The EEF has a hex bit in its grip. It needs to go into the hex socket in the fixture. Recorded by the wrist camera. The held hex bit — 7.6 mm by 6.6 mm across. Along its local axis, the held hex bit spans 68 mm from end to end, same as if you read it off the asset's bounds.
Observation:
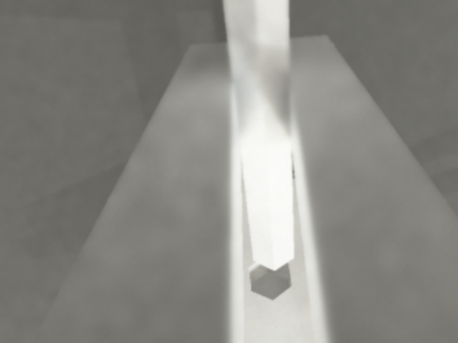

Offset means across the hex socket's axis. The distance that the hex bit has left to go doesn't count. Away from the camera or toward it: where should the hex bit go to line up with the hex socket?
Away from it
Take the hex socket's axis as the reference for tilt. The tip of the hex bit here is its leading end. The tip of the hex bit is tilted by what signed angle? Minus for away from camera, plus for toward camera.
+3°
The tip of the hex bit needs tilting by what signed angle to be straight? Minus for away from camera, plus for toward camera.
-3°
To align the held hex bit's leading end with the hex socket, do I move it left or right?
Left
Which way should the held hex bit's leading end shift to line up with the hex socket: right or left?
Left
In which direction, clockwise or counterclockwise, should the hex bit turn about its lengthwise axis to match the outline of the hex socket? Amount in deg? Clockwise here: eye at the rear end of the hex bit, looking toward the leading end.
Counterclockwise, 3 degrees
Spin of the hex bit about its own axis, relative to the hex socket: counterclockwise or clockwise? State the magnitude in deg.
Clockwise, 3 degrees
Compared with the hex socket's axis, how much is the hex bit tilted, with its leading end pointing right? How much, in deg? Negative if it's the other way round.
1
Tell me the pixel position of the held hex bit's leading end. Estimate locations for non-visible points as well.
[272, 249]
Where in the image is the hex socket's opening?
[270, 276]
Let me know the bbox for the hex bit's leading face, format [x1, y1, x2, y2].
[255, 231, 290, 267]
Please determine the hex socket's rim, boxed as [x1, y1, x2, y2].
[249, 255, 291, 299]
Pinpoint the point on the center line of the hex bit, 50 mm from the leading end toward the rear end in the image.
[260, 65]
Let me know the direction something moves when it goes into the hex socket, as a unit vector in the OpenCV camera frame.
[0.02, 0.63, 0.78]
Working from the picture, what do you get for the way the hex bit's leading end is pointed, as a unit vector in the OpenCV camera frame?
[0.04, 0.67, 0.74]
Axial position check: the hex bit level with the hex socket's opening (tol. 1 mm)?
No
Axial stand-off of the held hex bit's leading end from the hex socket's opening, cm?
1.44 cm
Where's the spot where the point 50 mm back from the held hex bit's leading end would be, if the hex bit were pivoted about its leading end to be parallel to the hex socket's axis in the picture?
[265, 83]
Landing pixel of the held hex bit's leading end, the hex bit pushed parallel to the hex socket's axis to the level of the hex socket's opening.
[274, 280]
